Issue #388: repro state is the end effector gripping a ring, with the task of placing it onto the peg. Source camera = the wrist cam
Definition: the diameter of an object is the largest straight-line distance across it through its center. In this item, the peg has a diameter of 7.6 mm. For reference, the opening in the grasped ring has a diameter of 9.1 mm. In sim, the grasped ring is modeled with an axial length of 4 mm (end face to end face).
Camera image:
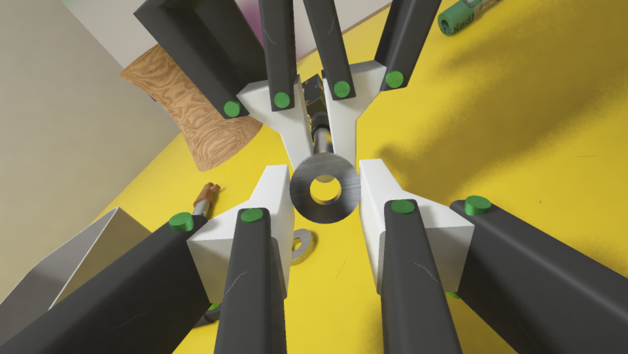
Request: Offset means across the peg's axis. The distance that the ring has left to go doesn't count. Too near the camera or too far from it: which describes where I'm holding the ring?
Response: Too far from it.
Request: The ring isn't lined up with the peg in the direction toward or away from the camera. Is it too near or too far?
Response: Too far
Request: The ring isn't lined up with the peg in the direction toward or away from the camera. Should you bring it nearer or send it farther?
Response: Nearer
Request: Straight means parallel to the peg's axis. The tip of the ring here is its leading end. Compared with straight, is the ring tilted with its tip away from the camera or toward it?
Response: It's tilted with its tip away from the camera.
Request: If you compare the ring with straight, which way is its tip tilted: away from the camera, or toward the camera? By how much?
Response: Away from the camera, 11 degrees
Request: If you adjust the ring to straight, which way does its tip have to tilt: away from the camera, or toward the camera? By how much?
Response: Toward the camera, 11 degrees
